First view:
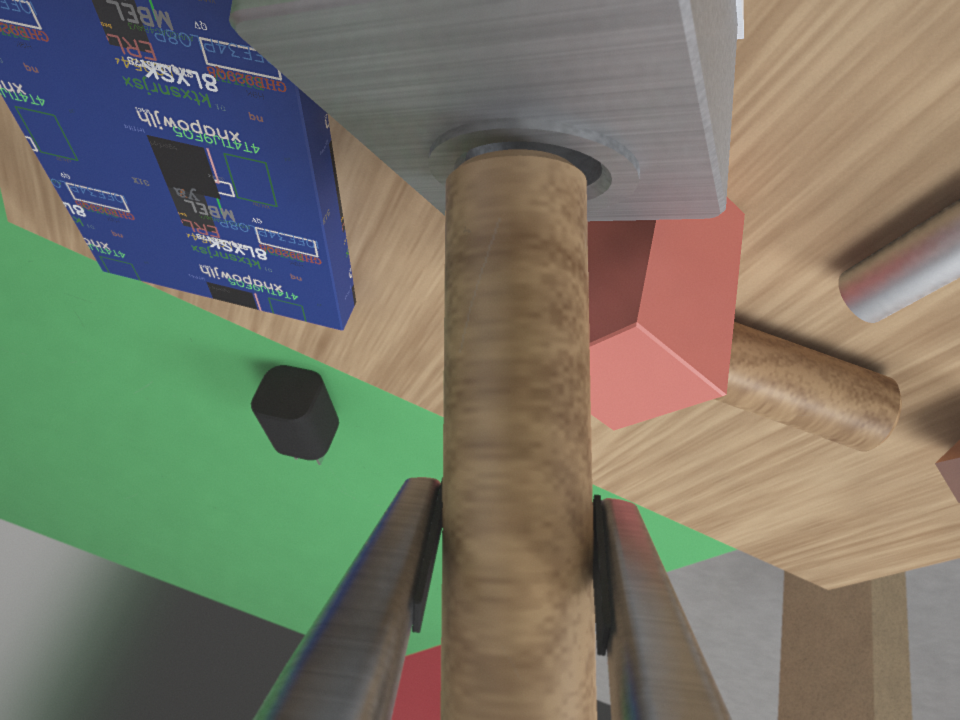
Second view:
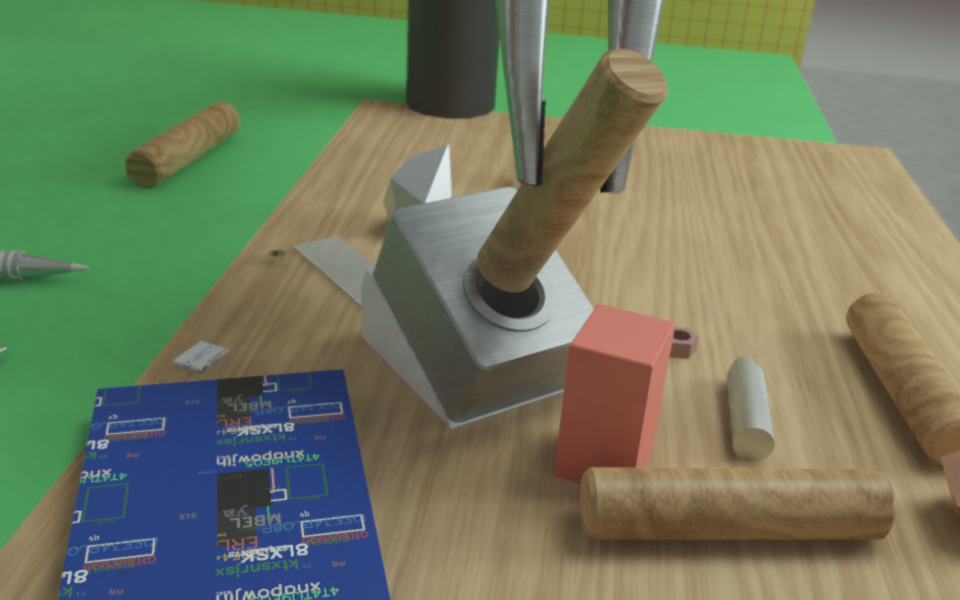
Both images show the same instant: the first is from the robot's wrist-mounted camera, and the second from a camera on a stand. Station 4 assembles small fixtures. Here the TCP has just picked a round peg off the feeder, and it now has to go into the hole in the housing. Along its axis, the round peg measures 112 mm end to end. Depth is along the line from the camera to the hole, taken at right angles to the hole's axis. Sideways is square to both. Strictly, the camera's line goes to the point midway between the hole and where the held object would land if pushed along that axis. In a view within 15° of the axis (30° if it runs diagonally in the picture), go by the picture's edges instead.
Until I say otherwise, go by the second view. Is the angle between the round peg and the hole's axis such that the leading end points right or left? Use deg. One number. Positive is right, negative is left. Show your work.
Leading end at (503, 270)
50 mm back along its center line: (556, 191)
If it were straight, that would be at (543, 189)
The difference has a component of 12.5 px right
At about 2.62 px/mm, that's 12.5 / 2.62 = 4.8 mm
Its tail end leans asin(4.8 / 50) = 6° that way, so its leading end points left
=> -6

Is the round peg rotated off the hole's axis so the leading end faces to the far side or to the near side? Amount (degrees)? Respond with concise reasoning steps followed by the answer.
If it were straight, the round peg would be seen about 43° from end-on
It's seen about 46° from end-on
Its tail end leans 46 - 43 = 3° to the far side, so its leading end points to the near side
=> near side, 3°

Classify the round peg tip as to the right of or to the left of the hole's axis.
left

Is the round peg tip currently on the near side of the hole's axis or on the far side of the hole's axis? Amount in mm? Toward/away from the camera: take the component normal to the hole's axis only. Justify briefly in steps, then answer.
The second view: leading end at (503, 270), hole at (510, 289)
The first view: leading end at (515, 174), hole at (532, 176)
Let g be the gap along the axis, d the offset away from the second view's camera, and s the offset to the right in the second view
s ≈ -6.5 mm
In the second view it looks 5.7 mm out along the axis: 0.67 g + 0.74 d + 0.01 s = 5.7
In the first view it looks -0.1 mm out along the axis: 0.92 g - 0.33 d + 0.19 s = -0.1
Solving: g = 3.0 mm, d = 5.0 mm
=> far side, 5.0 mm
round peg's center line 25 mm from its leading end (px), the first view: (516, 307)
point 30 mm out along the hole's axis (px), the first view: (516, 327)
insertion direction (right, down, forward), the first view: [0.11, -0.98, 0.15]
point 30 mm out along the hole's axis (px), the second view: (534, 243)
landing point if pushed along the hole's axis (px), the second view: (501, 274)
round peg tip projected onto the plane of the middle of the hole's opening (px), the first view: (517, 158)
